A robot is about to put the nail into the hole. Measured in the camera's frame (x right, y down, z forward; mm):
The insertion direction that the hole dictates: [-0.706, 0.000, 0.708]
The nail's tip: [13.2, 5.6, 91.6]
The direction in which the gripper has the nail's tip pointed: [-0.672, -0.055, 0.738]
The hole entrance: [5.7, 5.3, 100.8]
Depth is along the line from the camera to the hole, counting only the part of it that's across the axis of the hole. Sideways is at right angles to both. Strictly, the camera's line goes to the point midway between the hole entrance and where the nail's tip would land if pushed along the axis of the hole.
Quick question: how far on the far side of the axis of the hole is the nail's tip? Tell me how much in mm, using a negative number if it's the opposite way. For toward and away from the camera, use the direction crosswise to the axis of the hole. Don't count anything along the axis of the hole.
-1.1

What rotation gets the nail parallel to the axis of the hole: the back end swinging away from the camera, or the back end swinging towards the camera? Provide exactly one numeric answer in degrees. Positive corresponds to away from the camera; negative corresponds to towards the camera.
2

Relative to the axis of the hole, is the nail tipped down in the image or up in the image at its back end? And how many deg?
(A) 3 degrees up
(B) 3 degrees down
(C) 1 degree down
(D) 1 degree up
B

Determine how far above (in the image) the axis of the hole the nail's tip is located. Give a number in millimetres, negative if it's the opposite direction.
-0.4
